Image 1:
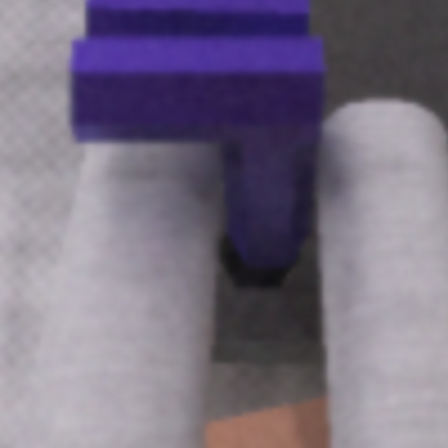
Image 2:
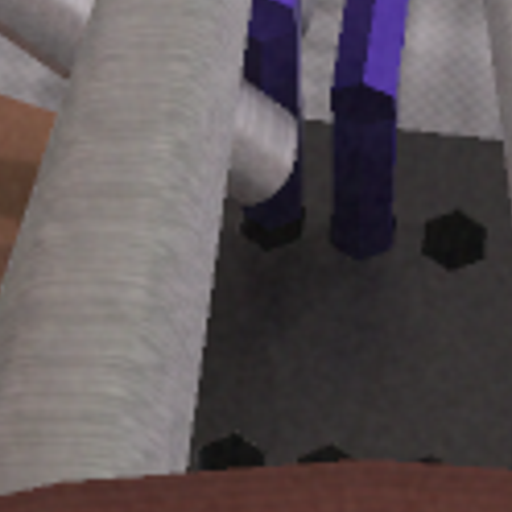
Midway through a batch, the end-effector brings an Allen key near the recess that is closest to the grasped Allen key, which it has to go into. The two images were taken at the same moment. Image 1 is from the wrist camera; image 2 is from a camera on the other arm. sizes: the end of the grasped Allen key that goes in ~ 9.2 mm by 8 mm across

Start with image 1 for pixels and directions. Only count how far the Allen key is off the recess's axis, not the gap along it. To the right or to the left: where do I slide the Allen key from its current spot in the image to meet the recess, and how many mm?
To the left, 1.1 mm
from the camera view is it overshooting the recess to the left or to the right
to the right
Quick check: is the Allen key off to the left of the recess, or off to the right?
It's off to the right.
